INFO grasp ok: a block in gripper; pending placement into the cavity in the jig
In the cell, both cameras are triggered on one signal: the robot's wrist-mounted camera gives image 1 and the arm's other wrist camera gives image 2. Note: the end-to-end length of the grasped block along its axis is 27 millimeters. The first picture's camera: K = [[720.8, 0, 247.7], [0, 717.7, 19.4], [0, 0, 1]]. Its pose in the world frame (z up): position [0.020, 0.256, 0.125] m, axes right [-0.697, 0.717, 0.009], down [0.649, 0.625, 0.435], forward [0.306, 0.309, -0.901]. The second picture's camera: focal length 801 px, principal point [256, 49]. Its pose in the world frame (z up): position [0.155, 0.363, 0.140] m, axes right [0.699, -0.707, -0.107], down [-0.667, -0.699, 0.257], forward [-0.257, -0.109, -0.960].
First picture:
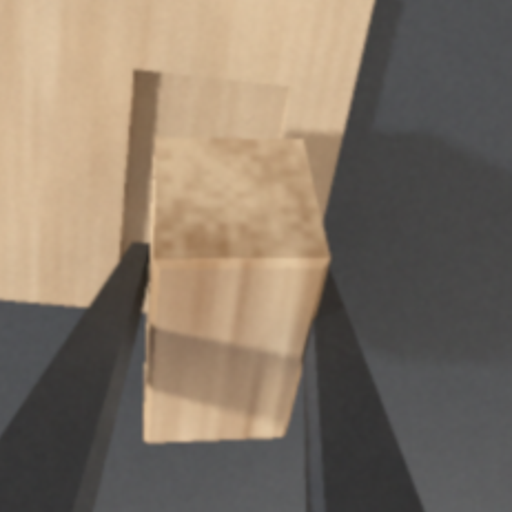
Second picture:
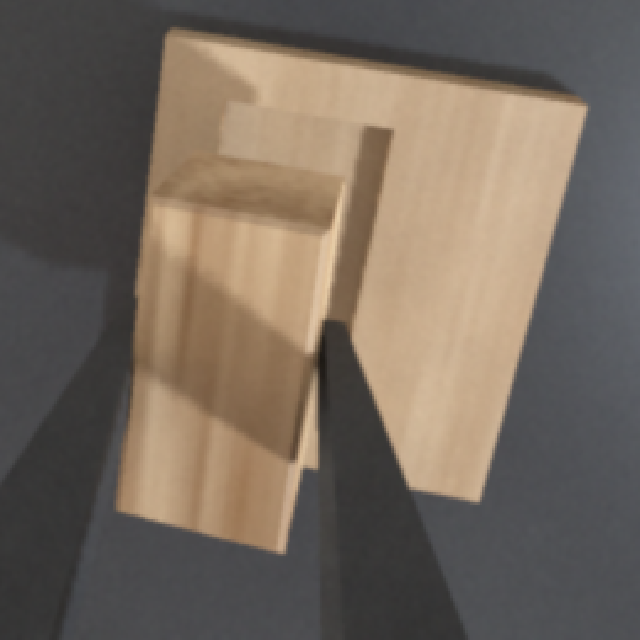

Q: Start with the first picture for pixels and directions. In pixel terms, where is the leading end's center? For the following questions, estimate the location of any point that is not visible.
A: [218, 230]
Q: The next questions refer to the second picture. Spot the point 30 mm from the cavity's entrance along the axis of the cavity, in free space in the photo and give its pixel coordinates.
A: [271, 347]
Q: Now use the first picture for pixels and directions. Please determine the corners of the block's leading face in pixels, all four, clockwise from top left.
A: [161, 137], [295, 139], [264, 305], [152, 307]
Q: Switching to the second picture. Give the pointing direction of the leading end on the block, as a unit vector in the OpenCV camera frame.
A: [0.19, -0.12, 0.97]
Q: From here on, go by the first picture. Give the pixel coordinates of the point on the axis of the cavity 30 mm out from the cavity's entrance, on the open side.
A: [189, 302]
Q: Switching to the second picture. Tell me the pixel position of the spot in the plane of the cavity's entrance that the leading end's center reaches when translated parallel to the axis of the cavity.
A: [261, 255]
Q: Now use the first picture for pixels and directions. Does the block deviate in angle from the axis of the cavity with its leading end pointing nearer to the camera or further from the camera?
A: Nearer
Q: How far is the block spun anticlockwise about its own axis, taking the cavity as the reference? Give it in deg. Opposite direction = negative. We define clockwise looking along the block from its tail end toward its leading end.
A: 2
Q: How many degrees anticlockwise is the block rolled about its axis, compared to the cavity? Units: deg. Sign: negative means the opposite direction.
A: 2
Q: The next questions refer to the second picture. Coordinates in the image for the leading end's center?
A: [252, 297]
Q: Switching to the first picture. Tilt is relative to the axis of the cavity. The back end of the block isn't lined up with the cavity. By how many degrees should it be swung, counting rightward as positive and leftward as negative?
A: -5°
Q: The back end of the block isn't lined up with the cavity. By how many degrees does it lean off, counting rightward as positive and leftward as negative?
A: +5°
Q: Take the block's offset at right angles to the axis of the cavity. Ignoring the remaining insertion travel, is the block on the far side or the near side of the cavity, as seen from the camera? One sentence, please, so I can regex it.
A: It is on the near side.
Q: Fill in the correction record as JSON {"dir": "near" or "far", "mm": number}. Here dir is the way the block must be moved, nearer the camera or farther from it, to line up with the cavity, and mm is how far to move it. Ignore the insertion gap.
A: {"dir": "far", "mm": 2.1}
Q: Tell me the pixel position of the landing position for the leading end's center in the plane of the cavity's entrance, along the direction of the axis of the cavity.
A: [220, 181]
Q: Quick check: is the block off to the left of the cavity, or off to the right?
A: It's off to the right.
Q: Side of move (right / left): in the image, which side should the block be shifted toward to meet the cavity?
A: Left
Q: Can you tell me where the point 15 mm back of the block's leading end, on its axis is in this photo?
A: [223, 299]
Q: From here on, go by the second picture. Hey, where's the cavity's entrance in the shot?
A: [285, 248]
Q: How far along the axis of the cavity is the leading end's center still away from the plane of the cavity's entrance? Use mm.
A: 14.4 mm
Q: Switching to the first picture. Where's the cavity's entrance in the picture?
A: [198, 188]
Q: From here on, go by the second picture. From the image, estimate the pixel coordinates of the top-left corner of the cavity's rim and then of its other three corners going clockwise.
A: [224, 99], [394, 129], [341, 384], [187, 354]
